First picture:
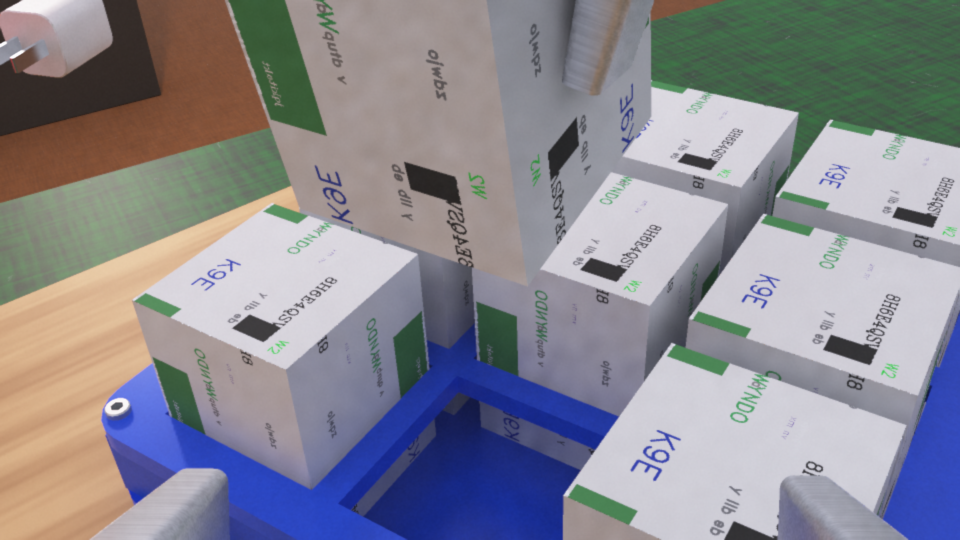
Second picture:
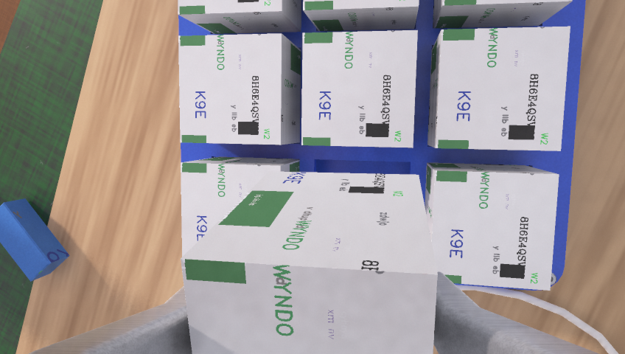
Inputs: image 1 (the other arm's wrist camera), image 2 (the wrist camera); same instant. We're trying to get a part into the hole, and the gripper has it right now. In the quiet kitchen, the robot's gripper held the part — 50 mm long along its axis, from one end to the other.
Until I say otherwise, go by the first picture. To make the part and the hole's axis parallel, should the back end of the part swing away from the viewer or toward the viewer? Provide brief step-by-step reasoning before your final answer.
If it were straight, the part would be seen about 60° from end-on
It's seen about 51° from end-on
Its back end leans 60 - 51 = 9° toward the viewer, so its leading end points away from the viewer
Answer: Away
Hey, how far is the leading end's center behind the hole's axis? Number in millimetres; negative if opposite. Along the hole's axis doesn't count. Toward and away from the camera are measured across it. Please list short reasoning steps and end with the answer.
Leading end at (478, 162), hole at (486, 474)
Gap along the axis ≈ 65.3 mm
Pushed straight in, it lands at (493, 465)
Its miss has a component of 7.9 px away from the viewer
Scale that way ≈ 4.1 px/mm
Offset = 7.9 / 4.1 = 1.9 mm
Answer: 1.9
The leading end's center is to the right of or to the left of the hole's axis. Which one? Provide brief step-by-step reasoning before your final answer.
Leading end at (478, 162), hole at (486, 474)
Gap along the axis ≈ 65.3 mm
Pushed straight in, it lands at (493, 465)
Its miss has a component of 7.5 px to the right
Scale that way ≈ 5.37 px/mm
Offset = 7.5 / 5.37 = 1.4 mm
Answer: Right
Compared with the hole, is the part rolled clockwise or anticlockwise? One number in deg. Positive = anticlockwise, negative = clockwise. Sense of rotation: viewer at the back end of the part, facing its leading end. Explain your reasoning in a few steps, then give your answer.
Across its leading end, its midline runs from (375, 132) to (594, 194)
Matched to the hole, that would run from (375, 132) to (593, 195)
So it's rolled about 1° anticlockwise
Answer: 1
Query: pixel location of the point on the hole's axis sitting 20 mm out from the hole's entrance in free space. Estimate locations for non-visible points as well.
(481, 396)
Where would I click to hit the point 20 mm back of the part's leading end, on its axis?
(457, 44)
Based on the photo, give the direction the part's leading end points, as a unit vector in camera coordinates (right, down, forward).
[0.13, 0.70, 0.70]
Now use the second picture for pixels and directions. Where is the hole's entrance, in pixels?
(360, 208)
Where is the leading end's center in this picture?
(342, 241)
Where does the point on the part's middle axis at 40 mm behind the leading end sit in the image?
(316, 335)
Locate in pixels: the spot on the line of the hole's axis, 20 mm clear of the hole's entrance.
(356, 217)
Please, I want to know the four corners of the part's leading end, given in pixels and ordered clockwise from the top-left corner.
(269, 171), (418, 174), (412, 310), (276, 299)
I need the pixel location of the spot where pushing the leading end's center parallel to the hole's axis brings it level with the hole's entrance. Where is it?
(360, 202)
